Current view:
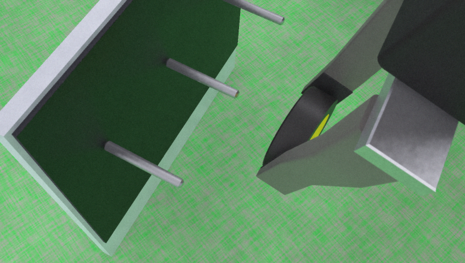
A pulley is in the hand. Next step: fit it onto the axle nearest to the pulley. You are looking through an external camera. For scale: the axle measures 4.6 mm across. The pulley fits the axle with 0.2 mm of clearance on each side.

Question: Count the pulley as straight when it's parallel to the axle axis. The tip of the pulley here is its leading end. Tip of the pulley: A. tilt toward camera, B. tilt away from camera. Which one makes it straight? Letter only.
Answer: A
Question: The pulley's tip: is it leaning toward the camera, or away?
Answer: away
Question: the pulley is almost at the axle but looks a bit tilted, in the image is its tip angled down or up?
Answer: its tip is angled up.
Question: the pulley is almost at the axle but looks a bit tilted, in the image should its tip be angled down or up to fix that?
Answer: its tip should be angled down.
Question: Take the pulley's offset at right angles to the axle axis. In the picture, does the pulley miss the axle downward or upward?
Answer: It misses downward in the picture.
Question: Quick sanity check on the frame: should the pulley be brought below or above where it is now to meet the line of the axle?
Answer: Above
